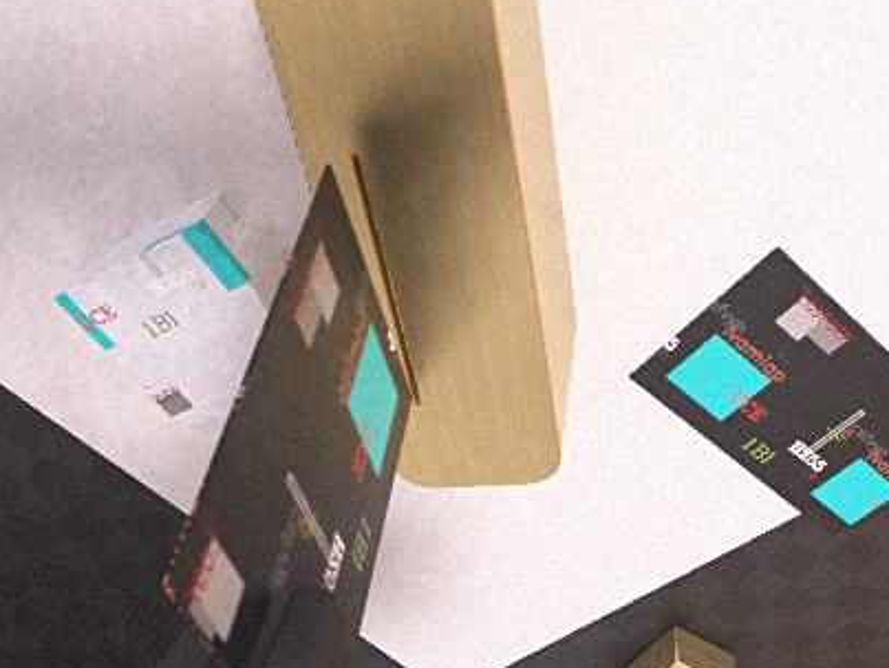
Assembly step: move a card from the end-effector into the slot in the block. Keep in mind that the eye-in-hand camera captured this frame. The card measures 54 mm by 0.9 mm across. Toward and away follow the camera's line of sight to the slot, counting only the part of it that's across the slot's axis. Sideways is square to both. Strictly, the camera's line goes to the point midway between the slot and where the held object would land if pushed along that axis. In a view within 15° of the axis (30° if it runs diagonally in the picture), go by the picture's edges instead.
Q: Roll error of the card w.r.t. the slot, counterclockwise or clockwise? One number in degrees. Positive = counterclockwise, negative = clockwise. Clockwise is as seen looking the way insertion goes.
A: 1
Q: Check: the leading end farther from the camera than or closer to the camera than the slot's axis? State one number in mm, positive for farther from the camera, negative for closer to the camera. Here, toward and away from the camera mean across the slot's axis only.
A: -2
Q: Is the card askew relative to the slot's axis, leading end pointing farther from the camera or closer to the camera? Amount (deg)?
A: 7° closer
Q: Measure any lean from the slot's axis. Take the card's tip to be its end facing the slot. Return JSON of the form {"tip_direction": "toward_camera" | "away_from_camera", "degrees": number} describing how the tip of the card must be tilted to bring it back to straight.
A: {"tip_direction": "away_from_camera", "degrees": 7}
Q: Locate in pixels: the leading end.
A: (374, 292)
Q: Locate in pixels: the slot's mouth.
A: (388, 292)
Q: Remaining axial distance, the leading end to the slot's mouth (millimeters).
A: 5 mm
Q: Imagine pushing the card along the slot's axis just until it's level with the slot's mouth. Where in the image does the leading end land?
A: (380, 278)
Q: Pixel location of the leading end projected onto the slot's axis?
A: (383, 307)
